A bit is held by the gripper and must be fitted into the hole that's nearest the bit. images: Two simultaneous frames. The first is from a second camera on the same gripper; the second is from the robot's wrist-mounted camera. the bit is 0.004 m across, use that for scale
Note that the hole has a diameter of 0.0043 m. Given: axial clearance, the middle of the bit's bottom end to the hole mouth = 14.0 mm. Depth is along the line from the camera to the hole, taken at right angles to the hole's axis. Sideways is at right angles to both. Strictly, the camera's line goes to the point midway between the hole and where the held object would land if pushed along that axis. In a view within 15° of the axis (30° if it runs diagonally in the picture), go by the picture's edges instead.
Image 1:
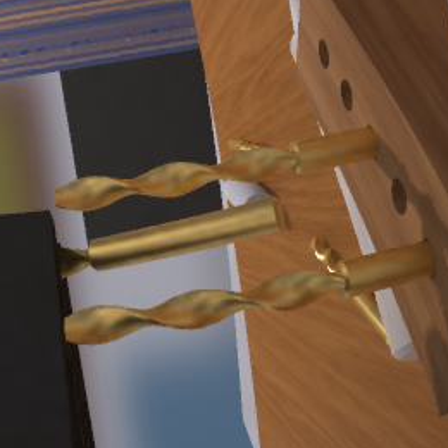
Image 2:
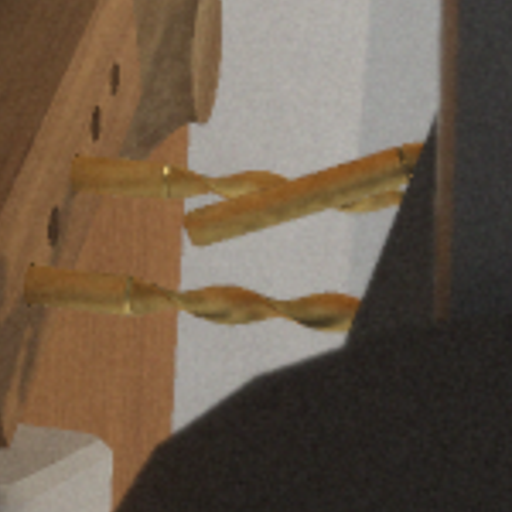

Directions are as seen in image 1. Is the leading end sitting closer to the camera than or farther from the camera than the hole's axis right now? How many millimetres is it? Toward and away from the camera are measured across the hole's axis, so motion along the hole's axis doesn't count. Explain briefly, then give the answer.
Image 1: leading end at (280, 213), hole at (399, 196)
Image 2: leading end at (190, 230), hole at (54, 226)
Let g be the gap along the axis, d the offset away from image 1's camera, and s the offset downward in image 1
s ≈ -1.0 mm
In image 1 it looks 13.2 mm out along the axis: 0.92 g + 0.39 d = 13.2
In image 2 it looks -0.9 mm across the axis (down is positive): -0.99 d + 0.11 s = -0.9
Solving: g = 14.0 mm, d = 0.8 mm
Answer: 0.8 mm farther
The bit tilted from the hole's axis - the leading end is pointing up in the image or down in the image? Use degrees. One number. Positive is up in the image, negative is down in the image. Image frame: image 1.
+3
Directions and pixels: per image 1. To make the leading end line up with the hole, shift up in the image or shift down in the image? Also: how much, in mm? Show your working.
Leading end at (280, 213), hole at (399, 196)
Gap along the axis ≈ 14.0 mm
Pushed straight in, it lands at (394, 188)
Its miss has a component of 8.8 px up in the image
Scale that way ≈ 8.78 px/mm
Offset = 8.8 / 8.78 = 1.0 mm
Answer: 1.0 mm down
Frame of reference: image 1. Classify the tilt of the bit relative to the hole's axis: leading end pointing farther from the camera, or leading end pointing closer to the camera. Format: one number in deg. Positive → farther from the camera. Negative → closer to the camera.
-21
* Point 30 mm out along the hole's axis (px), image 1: (139, 247)
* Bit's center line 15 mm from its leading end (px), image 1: (155, 242)
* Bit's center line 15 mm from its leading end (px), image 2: (330, 188)
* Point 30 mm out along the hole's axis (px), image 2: (347, 251)
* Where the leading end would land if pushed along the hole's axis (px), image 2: (57, 217)
